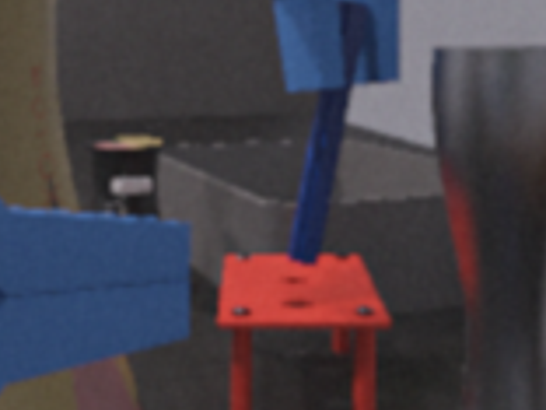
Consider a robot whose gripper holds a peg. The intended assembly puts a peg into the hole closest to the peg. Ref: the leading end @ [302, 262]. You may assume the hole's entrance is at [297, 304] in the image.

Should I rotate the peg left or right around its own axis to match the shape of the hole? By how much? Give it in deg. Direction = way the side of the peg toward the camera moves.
Unclear from this view: probably between 58° left and 2° left. A closer look or another angle would help.
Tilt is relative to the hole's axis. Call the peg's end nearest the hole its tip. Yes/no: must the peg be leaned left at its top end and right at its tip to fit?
yes
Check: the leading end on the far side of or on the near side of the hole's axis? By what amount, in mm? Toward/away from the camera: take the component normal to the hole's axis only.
Unclear from this view: somewhere between 11.0 mm to the near side and 3.0 mm to the far side. A closer look or another angle would help.
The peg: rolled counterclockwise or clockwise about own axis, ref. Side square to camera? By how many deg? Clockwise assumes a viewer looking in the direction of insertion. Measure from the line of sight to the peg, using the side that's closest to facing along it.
Unclear from this view: probably between 16° clockwise and 40° counterclockwise. A closer look or another angle would help.
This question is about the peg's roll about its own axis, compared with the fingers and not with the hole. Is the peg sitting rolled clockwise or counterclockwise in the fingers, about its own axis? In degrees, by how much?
Can't tell exactly from this view: probably between 24° clockwise and 33° counterclockwise. A closer look or another angle would help.
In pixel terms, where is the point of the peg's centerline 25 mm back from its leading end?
[320, 168]
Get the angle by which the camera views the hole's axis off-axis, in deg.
74
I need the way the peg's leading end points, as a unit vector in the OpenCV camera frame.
[-0.18, 0.98, 0.11]
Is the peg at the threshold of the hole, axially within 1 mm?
no
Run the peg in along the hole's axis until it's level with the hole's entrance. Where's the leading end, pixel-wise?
[302, 304]
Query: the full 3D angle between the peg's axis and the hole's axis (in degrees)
11
